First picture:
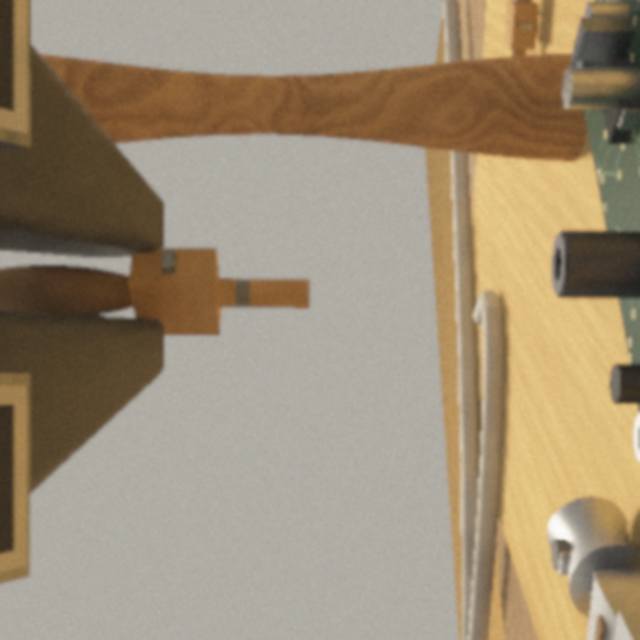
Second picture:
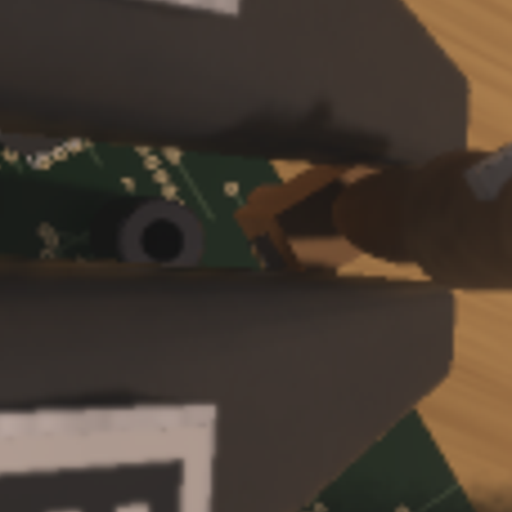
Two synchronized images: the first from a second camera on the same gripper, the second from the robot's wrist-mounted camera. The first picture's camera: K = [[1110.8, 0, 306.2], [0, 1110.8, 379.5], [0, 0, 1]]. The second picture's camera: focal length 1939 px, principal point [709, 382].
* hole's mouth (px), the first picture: [557, 264]
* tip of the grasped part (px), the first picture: [309, 293]
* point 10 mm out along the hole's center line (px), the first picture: [474, 263]
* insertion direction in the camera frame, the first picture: [1.00, 0.01, 0.00]
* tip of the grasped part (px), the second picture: [267, 207]
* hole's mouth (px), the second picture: [162, 240]
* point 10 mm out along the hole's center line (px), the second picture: [191, 244]
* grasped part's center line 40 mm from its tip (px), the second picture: [459, 219]
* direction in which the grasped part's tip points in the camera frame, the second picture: [-0.50, -0.10, 0.86]
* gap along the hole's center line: 29.8 mm
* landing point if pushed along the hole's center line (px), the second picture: [171, 200]
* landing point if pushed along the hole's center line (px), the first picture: [556, 296]
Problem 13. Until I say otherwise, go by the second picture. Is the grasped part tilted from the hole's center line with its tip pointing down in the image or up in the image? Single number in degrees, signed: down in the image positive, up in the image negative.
0
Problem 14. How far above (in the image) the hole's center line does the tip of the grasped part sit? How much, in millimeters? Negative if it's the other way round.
+3.7
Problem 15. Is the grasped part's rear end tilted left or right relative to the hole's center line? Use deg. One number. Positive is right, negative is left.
0
